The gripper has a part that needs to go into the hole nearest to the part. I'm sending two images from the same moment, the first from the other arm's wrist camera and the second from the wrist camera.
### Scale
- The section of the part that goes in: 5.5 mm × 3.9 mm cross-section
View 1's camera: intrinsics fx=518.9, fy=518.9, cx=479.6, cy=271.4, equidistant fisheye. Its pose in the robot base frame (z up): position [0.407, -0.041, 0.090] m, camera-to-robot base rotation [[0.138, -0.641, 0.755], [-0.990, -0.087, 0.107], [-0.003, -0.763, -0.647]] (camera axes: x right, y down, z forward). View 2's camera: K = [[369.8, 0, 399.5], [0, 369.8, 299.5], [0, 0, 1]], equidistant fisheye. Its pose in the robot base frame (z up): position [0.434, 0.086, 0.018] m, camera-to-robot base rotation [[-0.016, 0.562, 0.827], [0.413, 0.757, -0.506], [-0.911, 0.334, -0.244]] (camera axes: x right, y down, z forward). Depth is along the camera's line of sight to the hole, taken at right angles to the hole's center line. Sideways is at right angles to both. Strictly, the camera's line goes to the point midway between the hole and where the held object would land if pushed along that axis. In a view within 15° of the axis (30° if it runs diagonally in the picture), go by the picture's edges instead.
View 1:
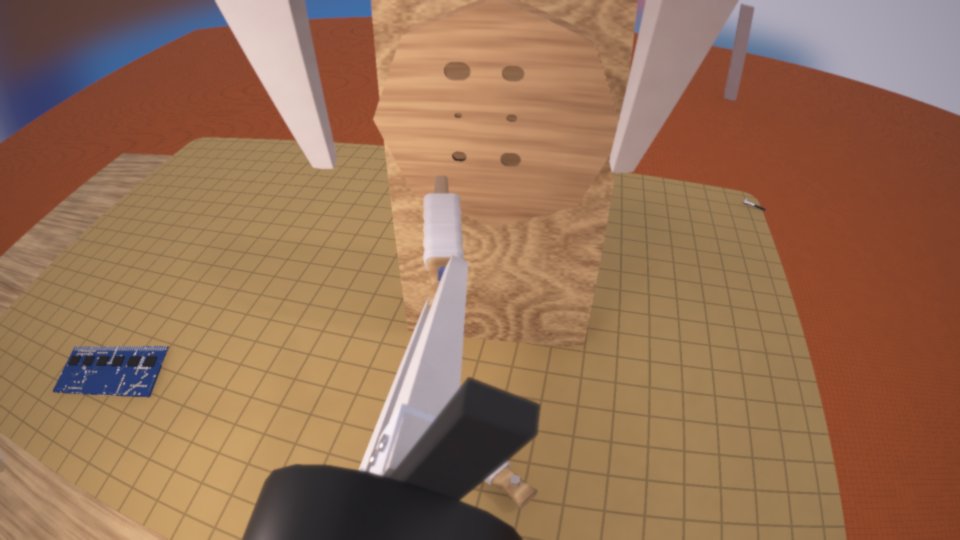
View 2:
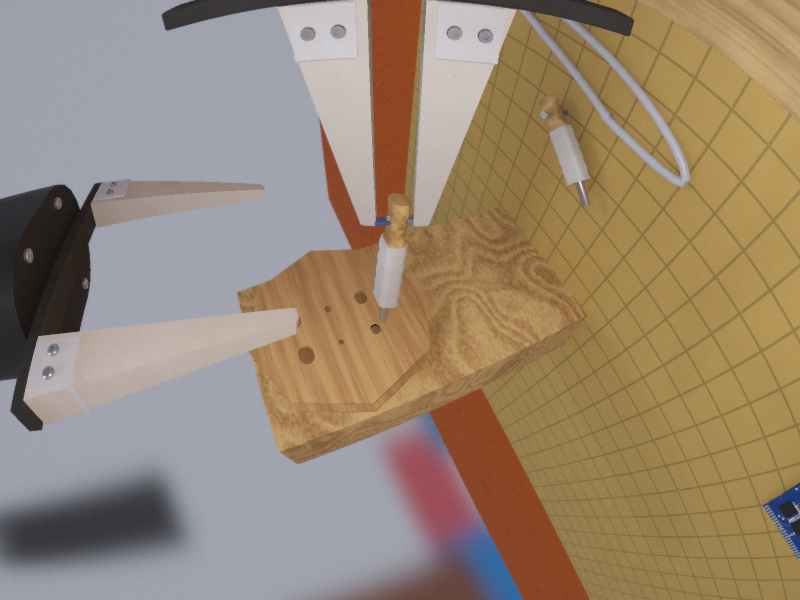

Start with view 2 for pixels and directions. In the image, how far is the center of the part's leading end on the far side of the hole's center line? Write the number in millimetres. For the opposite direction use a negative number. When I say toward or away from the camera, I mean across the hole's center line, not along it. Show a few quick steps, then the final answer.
View 2: leading end at [382, 319], hole at [375, 329]
View 1: leading end at [441, 178], hole at [459, 156]
Let g be the gap along the axis, d the offset away from view 2's camera, and s the offset to the right in view 2
s ≈ 3.8 mm
In view 2 it looks 4.5 mm out along the axis: 0.5 g + 0.87 d - 0.02 s = 4.5
In view 1 it looks -3.7 mm across the axis (right is positive): 1.0 d = -3.7
Solving: g = 15.6 mm, d = -3.7 mm
Final answer: -3.7
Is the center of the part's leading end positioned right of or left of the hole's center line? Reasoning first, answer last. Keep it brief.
Leading end at [382, 319], hole at [375, 329]
Gap along the axis ≈ 15.7 mm
Pushed straight in, it lands at [383, 334]
Its miss has a component of 7.3 px right
Scale that way ≈ 1.93 px/mm
Offset = 7.3 / 1.93 = 3.8 mm
Final answer: right
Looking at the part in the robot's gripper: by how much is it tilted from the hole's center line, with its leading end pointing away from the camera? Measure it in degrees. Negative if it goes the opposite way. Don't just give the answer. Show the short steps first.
Leading end at [382, 319]
50 mm back along its center line: [396, 227]
If it were straight, that would be at [379, 248]
The difference has a component of 25.1 px away from the camera
At about 1.87 px/mm, that's 25.1 / 1.87 = 13.4 mm
Its rear end leans asin(13.4 / 50) = 16° that way, so its leading end points toward the camera
Final answer: -16
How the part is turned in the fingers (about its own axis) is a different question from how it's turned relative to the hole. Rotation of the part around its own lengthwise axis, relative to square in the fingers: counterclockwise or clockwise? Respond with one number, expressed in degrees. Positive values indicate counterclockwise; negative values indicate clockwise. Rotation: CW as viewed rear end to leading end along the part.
20
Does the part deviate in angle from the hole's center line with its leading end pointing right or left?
left
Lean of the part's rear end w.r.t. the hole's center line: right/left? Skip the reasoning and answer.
right
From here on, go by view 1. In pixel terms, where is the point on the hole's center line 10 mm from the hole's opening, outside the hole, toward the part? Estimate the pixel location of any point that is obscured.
[455, 167]
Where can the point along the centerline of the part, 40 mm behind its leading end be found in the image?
[443, 255]
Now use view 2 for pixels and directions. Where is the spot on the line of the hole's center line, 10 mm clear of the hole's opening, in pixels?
[374, 319]
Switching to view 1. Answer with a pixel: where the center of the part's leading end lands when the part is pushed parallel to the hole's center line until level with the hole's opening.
[448, 160]
